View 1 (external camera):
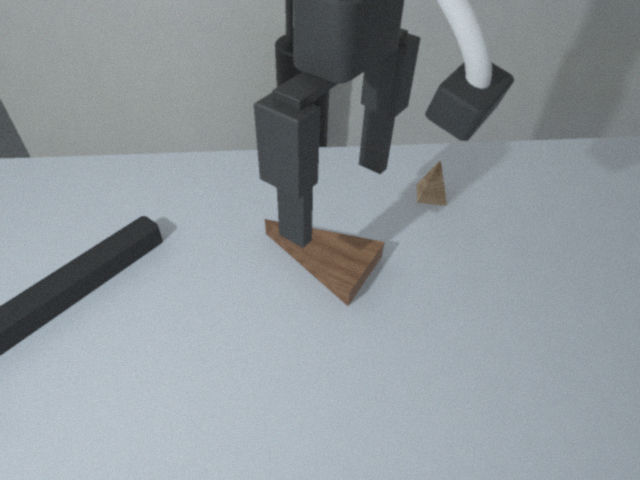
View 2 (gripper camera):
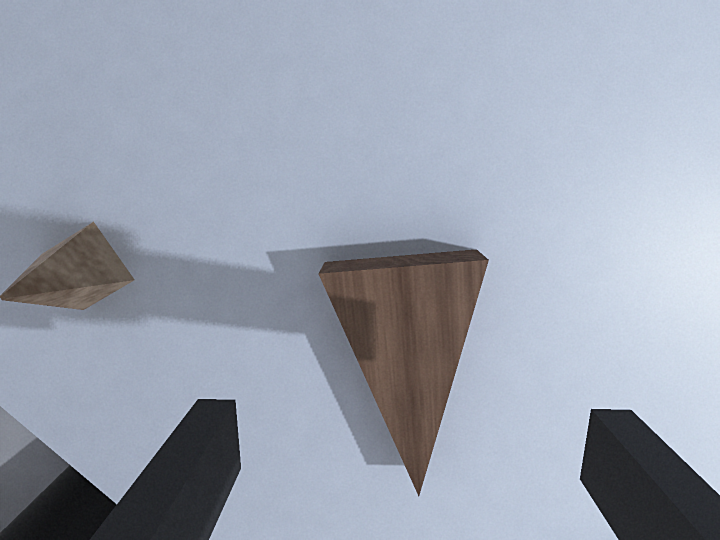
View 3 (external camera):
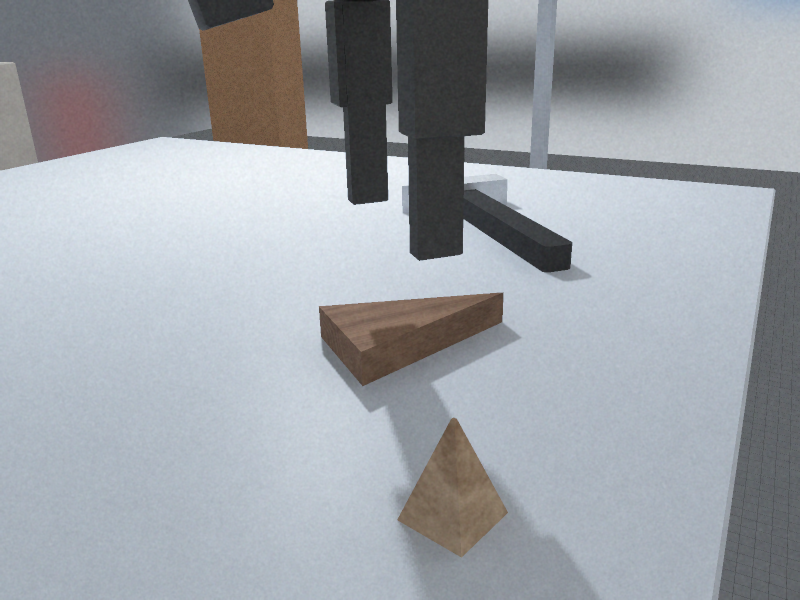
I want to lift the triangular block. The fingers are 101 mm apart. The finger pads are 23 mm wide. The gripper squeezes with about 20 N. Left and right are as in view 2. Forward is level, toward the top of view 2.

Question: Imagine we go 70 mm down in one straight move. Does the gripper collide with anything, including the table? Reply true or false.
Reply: false
